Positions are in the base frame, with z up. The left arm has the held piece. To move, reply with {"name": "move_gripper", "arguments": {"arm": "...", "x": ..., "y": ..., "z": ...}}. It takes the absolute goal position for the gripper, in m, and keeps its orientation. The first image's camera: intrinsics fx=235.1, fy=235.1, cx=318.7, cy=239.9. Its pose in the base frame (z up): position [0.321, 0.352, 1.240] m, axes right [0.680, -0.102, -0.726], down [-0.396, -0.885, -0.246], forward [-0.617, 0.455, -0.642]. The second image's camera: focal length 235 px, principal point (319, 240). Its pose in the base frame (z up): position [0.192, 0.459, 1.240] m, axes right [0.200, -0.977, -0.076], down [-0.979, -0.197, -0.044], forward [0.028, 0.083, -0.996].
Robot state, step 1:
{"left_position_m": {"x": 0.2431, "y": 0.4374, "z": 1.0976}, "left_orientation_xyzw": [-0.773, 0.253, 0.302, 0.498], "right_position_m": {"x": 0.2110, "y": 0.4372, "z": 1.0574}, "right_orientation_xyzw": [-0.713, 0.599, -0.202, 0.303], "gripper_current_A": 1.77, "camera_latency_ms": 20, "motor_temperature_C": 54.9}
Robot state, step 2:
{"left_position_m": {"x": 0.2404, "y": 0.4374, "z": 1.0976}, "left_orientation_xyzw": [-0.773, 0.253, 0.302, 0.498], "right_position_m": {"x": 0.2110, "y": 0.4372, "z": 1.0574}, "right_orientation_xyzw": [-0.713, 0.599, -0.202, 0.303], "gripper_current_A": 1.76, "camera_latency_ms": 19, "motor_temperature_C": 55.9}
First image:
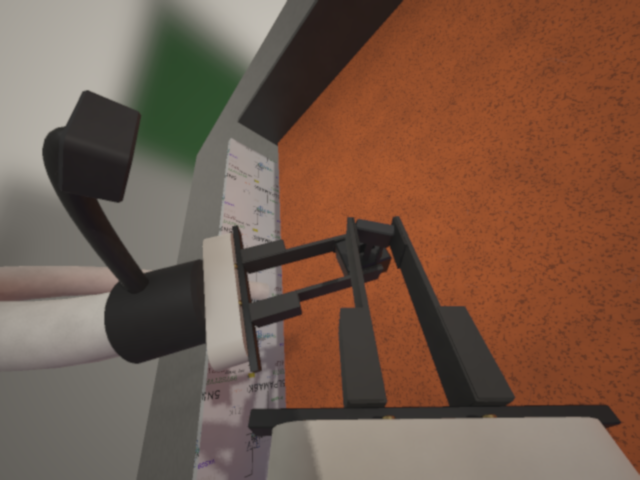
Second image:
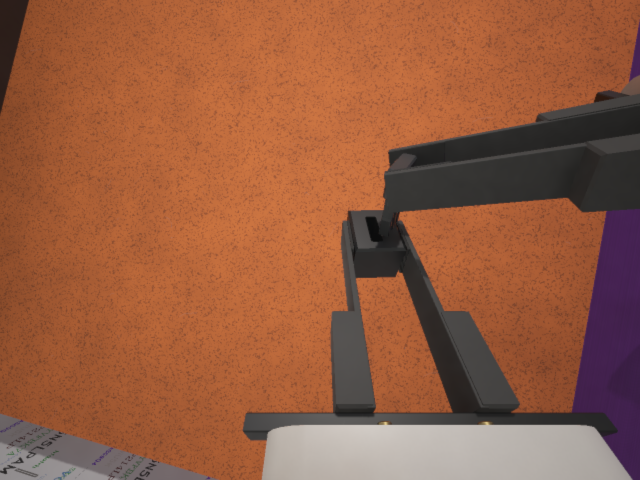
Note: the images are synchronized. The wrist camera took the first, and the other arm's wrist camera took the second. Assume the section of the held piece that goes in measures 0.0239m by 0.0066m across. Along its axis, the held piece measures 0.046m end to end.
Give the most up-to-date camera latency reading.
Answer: 19 ms

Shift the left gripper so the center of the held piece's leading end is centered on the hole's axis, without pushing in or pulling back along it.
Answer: {"name": "move_gripper", "arguments": {"arm": "left", "x": 0.2383, "y": 0.4472, "z": 1.0985}}

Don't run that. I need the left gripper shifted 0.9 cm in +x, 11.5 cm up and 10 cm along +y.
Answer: {"name": "move_gripper", "arguments": {"arm": "left", "x": 0.2494, "y": 0.5374, "z": 1.2126}}
